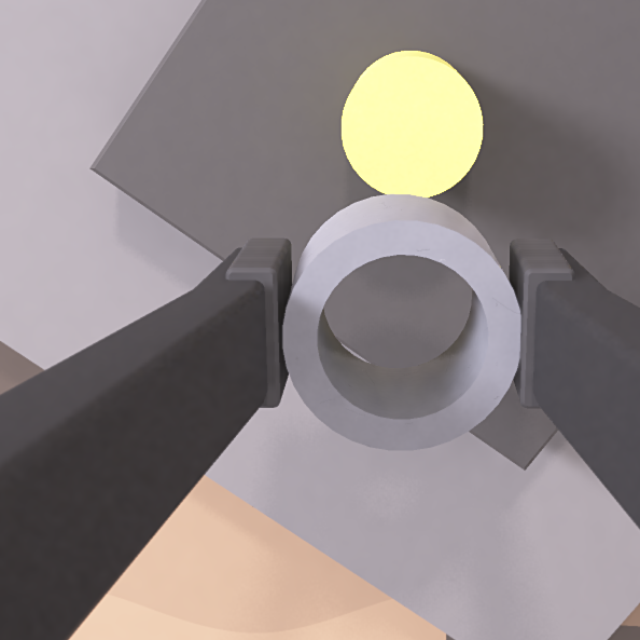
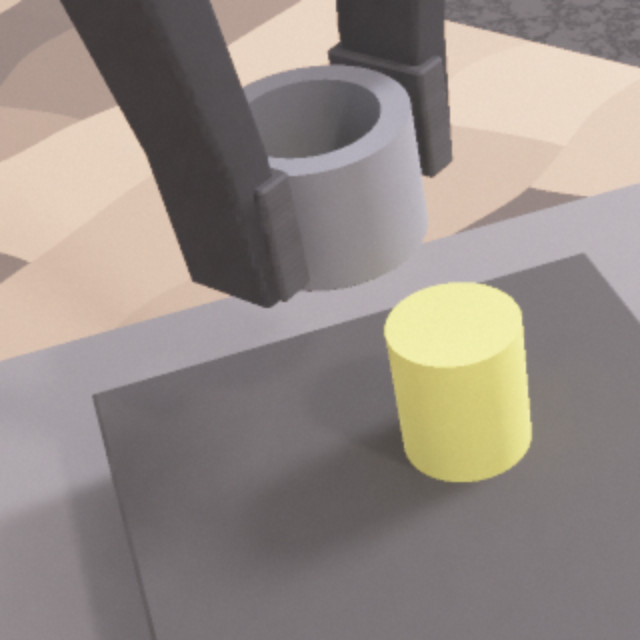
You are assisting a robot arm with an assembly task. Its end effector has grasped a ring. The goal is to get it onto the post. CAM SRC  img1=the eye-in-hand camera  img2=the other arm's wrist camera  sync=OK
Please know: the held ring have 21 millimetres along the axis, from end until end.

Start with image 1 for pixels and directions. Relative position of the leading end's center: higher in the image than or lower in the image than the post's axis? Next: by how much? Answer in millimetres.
lower, 24.4 mm
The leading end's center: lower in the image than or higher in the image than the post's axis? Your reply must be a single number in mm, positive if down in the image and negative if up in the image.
24.4
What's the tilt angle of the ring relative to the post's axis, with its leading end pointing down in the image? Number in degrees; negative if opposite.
0
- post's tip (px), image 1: (412, 129)
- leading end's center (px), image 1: (397, 297)
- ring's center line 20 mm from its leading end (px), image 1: (402, 335)
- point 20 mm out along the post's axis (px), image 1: (413, 145)
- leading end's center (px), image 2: (332, 232)
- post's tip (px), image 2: (453, 323)
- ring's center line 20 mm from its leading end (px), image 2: (309, 125)
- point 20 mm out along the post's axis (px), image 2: (439, 216)
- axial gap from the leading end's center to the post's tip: 8.7 mm
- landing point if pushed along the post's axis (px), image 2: (340, 275)
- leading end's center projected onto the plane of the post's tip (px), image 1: (397, 282)
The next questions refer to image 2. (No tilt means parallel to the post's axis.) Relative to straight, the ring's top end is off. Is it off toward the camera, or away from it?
toward
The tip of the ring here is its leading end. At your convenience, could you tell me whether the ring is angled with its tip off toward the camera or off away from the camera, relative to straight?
Away
